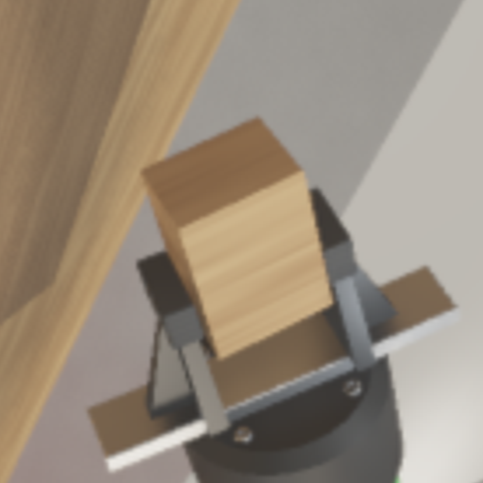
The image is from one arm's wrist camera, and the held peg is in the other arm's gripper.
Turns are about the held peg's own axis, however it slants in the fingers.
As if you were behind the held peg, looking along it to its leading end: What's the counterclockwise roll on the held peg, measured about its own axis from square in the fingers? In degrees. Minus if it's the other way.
-4
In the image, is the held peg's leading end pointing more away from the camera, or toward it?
Toward
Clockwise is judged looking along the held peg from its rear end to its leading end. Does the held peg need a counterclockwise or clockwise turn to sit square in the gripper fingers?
Counterclockwise
